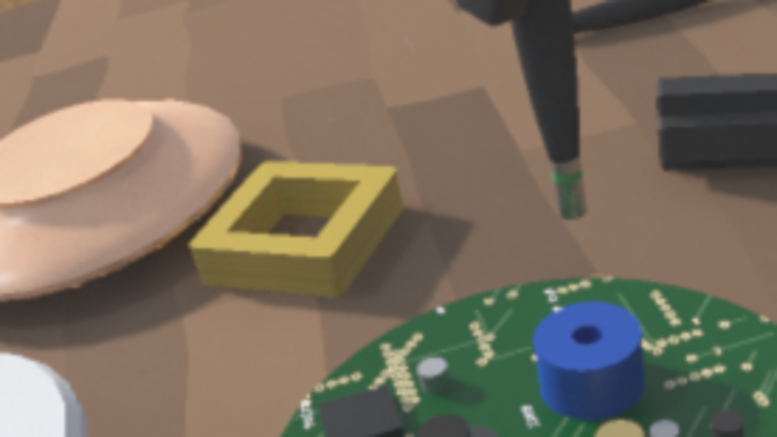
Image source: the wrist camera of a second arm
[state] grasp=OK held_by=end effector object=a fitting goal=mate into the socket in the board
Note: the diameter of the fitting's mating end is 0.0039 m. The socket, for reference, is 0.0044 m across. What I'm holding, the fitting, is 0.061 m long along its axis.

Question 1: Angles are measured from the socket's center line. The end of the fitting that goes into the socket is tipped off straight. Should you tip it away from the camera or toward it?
away

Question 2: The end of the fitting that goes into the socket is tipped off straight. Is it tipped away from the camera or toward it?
toward

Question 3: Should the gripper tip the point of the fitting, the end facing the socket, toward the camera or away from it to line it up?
Away from it

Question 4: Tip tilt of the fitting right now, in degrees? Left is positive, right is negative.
-2.7°

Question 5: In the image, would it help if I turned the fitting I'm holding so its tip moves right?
No
